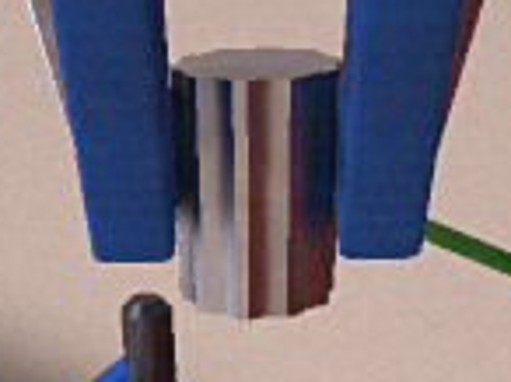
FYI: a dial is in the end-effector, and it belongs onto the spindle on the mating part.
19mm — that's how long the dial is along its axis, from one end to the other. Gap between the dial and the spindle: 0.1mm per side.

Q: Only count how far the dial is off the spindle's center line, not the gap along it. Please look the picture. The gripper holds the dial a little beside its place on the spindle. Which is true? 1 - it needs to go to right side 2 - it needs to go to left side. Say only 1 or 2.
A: 2
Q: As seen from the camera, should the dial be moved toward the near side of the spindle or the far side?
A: far
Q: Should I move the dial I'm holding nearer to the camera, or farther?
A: I should move it farther.
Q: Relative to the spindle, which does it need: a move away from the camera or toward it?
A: away
